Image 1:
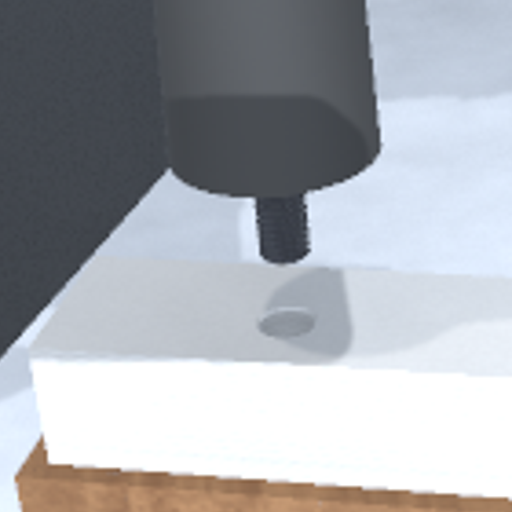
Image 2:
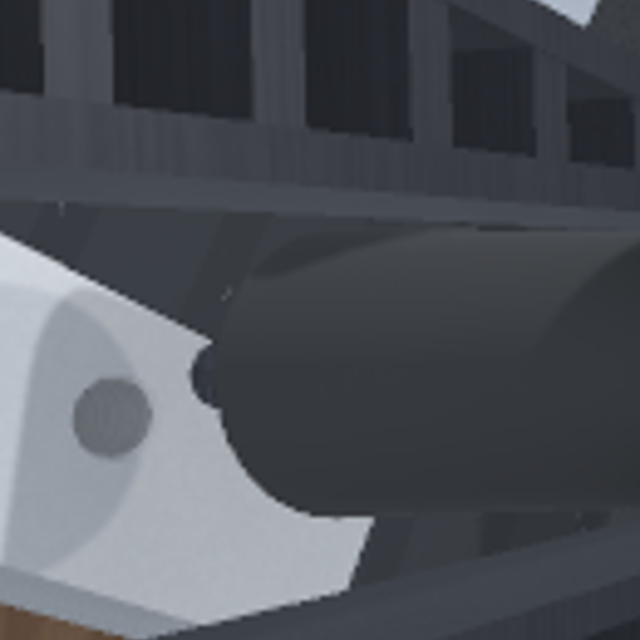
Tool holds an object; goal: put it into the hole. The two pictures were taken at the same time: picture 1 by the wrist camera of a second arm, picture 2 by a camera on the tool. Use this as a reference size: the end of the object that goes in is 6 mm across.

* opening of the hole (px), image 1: (286, 322)
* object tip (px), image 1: (285, 253)
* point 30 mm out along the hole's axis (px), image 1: (263, 89)
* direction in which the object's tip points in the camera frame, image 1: [0.05, 0.84, 0.53]
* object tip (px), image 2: (220, 374)
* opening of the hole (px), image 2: (117, 417)
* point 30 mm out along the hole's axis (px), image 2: (408, 418)
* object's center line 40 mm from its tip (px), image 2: (634, 369)
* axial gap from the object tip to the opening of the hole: 11.1 mm
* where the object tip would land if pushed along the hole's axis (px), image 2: (116, 375)
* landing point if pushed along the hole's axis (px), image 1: (293, 336)
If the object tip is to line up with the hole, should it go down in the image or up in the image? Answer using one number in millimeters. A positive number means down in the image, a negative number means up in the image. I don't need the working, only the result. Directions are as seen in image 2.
3.6
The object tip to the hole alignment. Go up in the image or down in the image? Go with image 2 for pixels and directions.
down
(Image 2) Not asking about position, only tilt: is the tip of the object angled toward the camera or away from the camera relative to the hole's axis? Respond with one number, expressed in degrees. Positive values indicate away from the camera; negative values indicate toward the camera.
0
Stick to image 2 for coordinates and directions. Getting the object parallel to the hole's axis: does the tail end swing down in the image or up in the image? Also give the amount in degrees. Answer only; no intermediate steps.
0°
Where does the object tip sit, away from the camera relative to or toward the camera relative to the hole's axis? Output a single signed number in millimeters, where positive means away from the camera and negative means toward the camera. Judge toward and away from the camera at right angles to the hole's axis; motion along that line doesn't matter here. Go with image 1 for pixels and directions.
-3.6
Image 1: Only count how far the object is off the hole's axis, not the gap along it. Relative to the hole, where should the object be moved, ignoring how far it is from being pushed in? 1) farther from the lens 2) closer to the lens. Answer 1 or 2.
1
